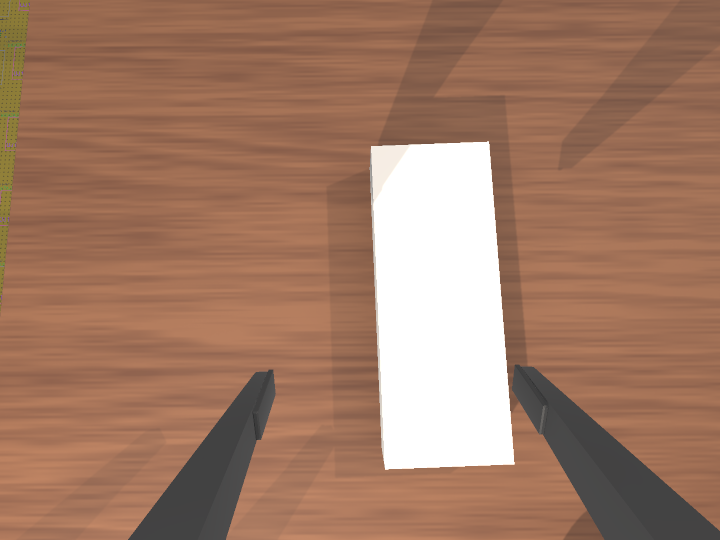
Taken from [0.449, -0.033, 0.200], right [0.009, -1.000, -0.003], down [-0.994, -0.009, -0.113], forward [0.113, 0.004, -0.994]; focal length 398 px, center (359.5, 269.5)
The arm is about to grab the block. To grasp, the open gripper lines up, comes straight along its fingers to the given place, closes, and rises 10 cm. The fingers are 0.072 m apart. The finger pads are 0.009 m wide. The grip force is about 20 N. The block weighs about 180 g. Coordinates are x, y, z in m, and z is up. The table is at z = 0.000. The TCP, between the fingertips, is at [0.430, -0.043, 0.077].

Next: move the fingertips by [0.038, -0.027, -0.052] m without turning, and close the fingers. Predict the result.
It's held firmly, and lifts cleanly.

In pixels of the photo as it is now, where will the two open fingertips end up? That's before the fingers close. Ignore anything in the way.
[364, 273] and [527, 270]

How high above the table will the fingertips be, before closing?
0.025 m

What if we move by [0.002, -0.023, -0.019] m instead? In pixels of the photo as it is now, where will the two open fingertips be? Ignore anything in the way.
[351, 368] and [556, 364]

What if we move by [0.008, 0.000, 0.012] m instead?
[266, 357] and [528, 352]
